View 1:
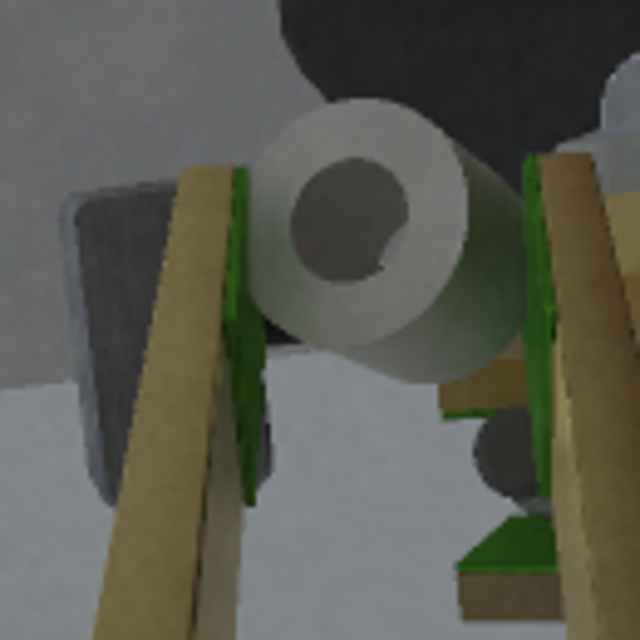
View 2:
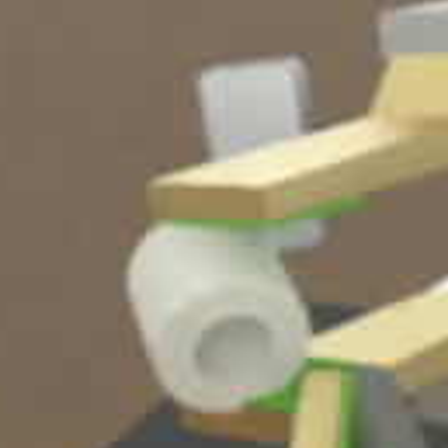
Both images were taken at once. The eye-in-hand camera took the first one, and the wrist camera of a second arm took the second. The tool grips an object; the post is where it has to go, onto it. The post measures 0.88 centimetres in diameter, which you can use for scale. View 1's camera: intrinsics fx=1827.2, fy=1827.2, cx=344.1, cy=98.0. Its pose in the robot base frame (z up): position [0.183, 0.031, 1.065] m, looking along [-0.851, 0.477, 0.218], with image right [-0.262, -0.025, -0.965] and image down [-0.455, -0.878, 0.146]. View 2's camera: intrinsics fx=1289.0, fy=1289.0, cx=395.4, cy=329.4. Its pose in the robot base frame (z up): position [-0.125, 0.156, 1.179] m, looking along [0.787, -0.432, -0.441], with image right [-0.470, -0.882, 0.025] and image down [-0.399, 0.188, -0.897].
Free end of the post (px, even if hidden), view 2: (364, 386)
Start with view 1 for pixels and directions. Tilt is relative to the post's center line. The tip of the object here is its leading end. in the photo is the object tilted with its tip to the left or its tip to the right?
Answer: right
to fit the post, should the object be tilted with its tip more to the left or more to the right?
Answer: left
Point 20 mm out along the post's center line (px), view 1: (484, 450)
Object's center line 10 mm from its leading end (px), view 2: (217, 309)
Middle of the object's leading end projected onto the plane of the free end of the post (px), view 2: (236, 359)
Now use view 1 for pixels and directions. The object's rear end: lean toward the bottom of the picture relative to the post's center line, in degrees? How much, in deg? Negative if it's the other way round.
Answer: -7
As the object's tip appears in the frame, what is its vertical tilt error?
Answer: Tip tilted down
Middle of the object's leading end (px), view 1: (432, 270)
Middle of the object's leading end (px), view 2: (234, 349)
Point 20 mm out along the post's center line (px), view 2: (341, 326)
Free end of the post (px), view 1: (516, 452)
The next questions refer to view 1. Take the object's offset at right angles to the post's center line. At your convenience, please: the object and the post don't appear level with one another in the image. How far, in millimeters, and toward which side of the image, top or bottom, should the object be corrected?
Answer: Toward the bottom, 17.1 mm
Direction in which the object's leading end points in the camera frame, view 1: [0.41, 0.30, 0.86]
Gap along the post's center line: 3.1 mm
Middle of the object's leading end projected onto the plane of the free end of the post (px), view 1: (438, 273)
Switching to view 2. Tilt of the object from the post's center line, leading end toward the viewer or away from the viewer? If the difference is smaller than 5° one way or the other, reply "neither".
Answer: Away
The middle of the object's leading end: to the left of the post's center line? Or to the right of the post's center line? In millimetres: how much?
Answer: 15.7 mm left
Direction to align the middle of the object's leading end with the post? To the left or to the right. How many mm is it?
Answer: 15.7 mm right
